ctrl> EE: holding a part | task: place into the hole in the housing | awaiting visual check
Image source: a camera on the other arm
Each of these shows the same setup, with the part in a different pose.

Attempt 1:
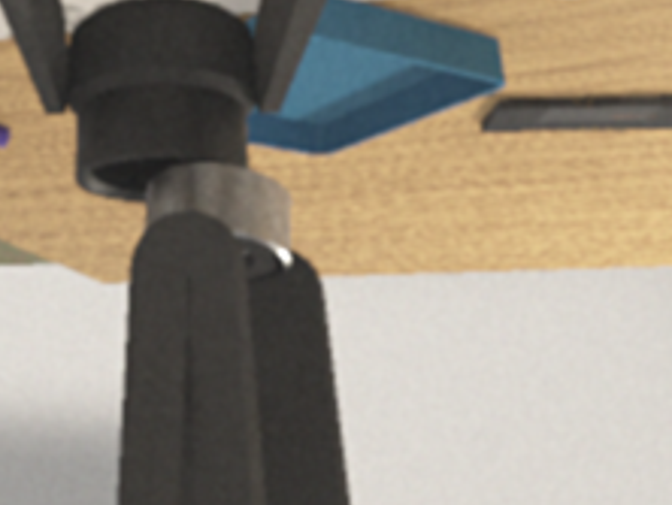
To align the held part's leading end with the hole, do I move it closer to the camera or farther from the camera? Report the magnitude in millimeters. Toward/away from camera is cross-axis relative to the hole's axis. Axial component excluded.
3.9 mm farther
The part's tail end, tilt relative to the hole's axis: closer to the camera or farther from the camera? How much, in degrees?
9° closer
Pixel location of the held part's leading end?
(218, 195)
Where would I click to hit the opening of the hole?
(161, 181)
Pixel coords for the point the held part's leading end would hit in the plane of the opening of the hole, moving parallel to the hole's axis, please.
(218, 173)

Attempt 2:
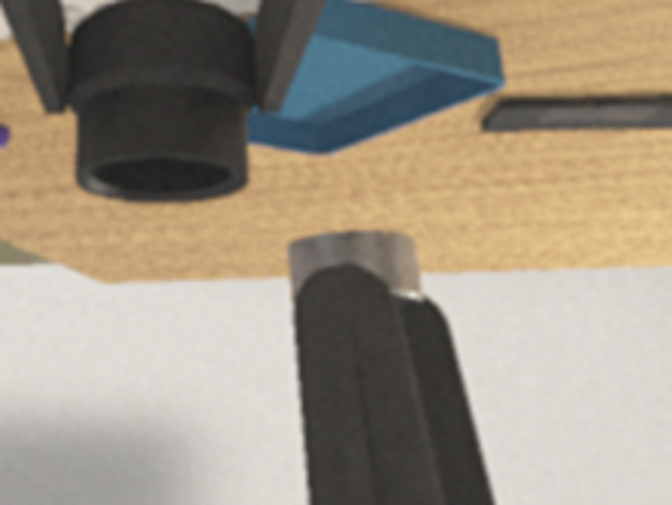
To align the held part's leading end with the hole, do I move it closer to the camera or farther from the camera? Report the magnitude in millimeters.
21.8 mm closer
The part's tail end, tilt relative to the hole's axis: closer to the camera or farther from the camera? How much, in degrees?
0°
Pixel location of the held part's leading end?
(349, 244)
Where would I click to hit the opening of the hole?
(161, 181)
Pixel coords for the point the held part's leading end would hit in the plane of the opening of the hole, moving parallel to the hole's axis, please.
(347, 216)

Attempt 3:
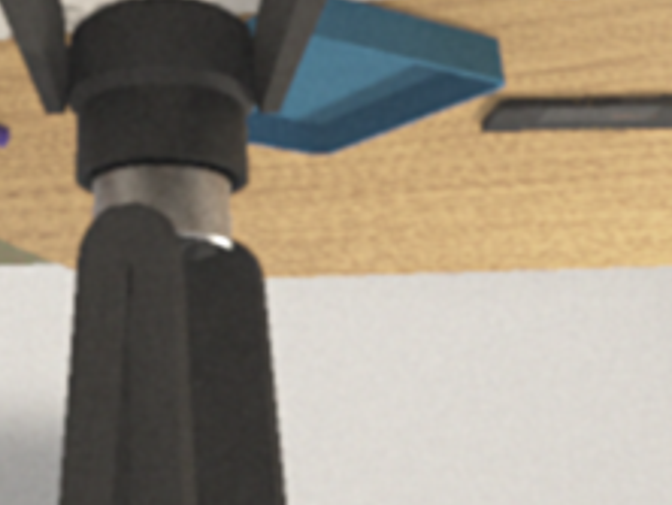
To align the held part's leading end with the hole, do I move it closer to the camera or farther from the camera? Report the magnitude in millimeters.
0.0 mm
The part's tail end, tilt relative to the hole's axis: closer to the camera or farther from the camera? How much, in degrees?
0°
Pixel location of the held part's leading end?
(161, 186)
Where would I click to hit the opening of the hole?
(161, 181)
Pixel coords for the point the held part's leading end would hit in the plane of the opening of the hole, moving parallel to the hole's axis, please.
(161, 181)

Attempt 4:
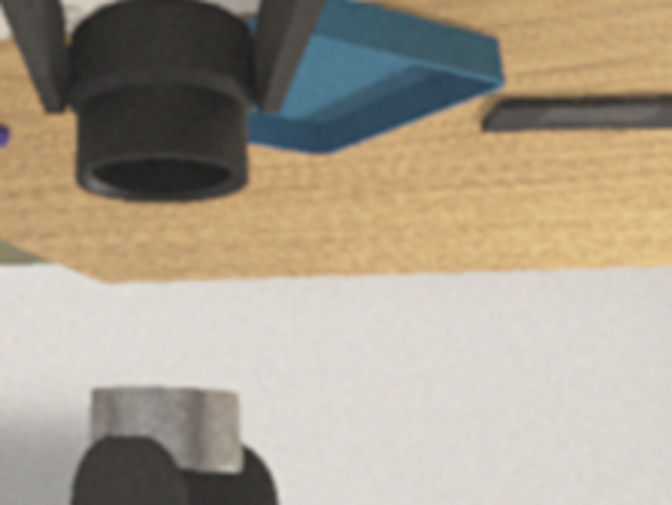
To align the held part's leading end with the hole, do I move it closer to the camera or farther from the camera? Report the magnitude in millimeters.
0.2 mm farther
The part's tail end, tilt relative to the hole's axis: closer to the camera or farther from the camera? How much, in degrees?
0°
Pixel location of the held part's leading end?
(164, 392)
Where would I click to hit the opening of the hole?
(161, 181)
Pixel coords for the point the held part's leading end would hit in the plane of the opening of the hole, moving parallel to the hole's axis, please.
(163, 181)

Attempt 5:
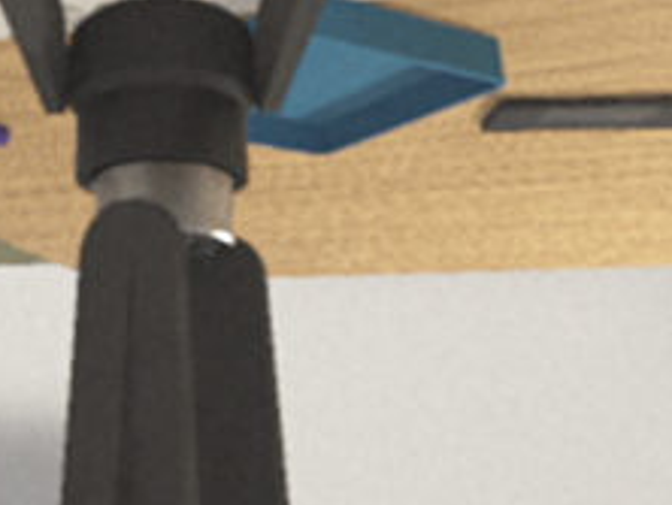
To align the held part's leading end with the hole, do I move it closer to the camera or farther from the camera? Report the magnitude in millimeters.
0.2 mm farther
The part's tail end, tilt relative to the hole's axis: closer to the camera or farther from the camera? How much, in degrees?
0°
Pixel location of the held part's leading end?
(163, 182)
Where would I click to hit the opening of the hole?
(161, 181)
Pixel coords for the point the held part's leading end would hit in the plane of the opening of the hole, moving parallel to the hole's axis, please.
(163, 181)

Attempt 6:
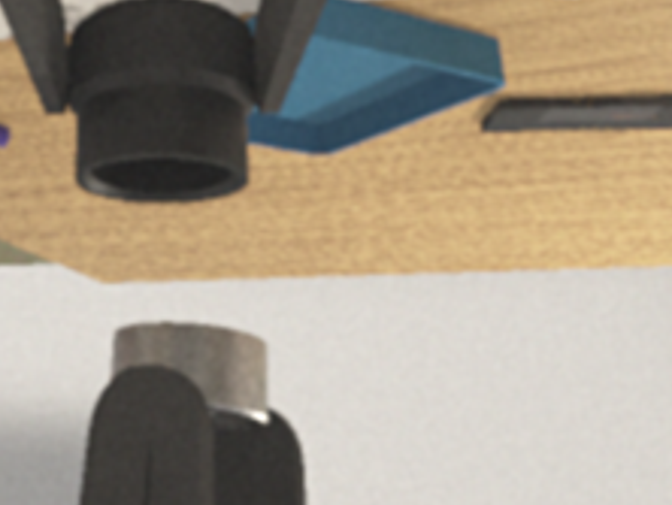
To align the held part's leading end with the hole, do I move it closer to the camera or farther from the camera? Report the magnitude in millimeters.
6.4 mm farther
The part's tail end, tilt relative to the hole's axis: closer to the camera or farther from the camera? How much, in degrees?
6° closer
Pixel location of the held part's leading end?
(189, 340)
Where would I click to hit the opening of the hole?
(161, 181)
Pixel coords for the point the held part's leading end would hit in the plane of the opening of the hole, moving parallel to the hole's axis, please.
(186, 168)

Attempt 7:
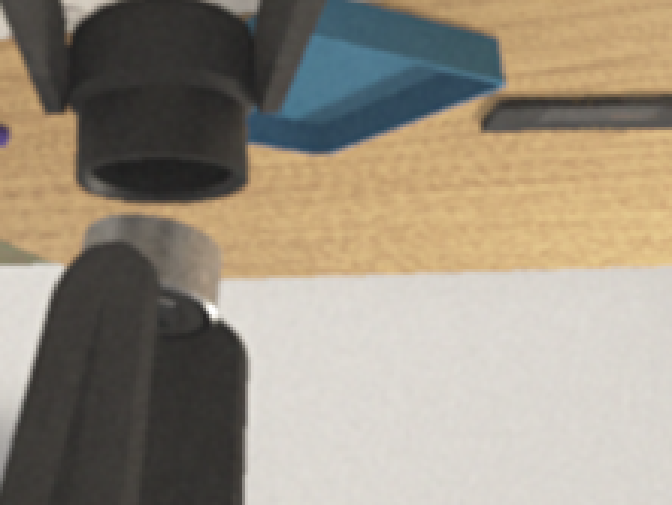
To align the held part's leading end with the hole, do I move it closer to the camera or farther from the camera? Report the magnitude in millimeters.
1.4 mm farther
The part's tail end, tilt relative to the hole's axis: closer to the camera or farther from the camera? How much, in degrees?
14° closer
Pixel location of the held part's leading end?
(152, 248)
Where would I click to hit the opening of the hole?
(161, 181)
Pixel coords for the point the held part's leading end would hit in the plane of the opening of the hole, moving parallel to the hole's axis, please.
(152, 179)

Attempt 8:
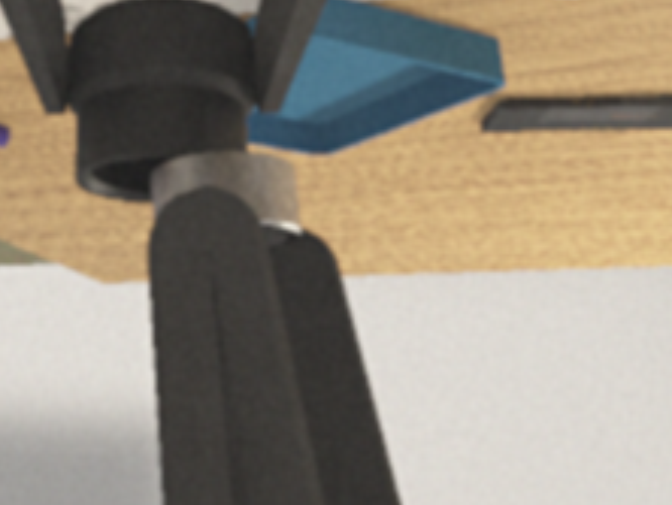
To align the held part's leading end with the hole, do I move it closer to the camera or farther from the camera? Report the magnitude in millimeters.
5.6 mm farther
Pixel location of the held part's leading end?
(221, 174)
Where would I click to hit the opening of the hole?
(161, 181)
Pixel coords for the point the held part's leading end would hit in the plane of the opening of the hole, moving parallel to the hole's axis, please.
(221, 169)
